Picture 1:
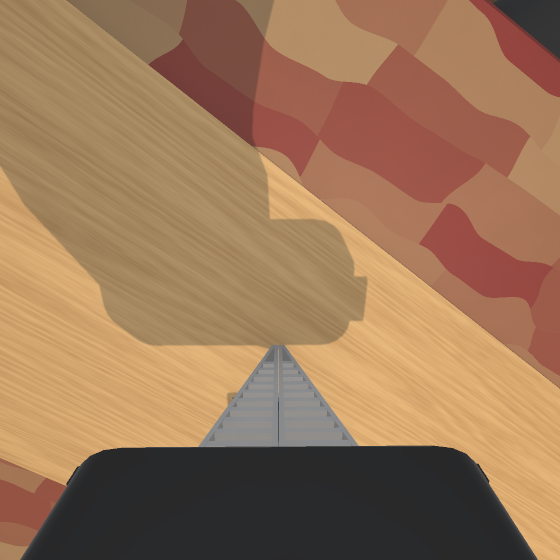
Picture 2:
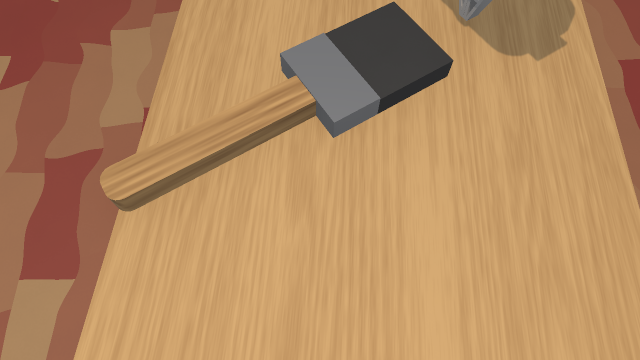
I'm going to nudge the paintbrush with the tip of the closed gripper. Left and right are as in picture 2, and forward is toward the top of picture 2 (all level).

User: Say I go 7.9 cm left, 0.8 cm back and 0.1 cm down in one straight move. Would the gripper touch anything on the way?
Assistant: Yes.
